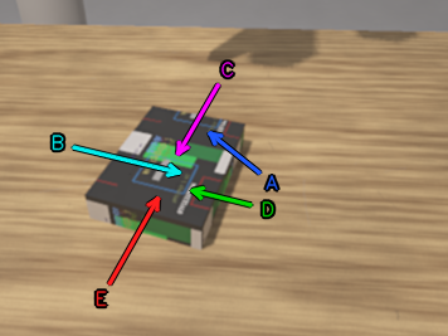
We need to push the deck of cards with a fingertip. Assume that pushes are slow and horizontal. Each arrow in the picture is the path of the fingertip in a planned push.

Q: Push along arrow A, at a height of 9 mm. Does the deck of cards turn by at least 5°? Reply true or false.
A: true
